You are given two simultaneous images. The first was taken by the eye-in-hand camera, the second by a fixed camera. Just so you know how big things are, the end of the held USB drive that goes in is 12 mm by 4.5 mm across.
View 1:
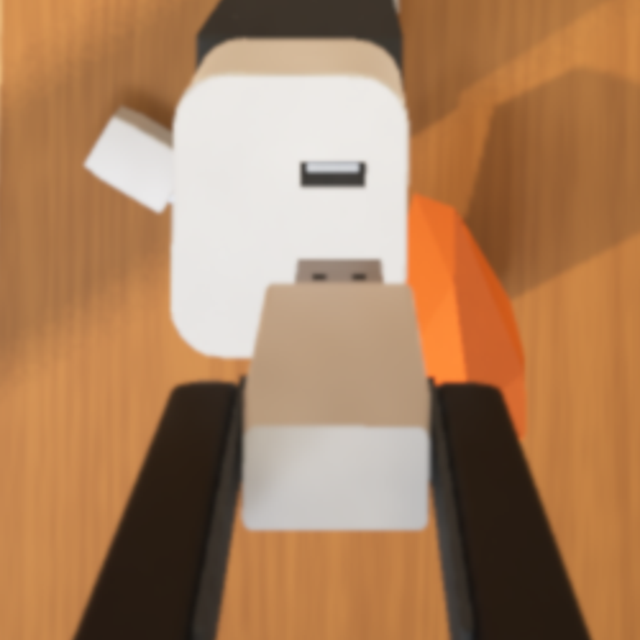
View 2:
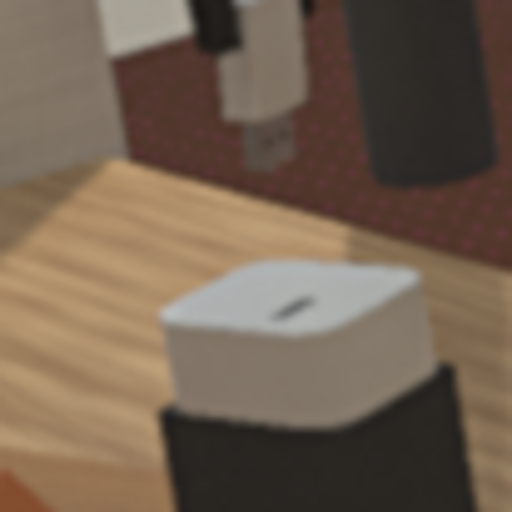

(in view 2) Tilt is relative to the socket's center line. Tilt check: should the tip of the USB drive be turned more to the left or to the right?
right
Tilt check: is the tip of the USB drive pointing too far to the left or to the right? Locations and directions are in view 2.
left
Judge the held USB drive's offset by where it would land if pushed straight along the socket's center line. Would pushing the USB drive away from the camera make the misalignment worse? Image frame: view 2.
No
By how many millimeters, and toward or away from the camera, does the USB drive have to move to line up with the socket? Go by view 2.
2 mm away from the camera.
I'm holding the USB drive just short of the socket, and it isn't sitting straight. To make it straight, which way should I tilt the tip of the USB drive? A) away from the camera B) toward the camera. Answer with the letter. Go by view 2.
B
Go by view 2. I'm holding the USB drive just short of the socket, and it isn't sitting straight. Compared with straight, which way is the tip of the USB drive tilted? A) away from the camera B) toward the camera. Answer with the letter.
A
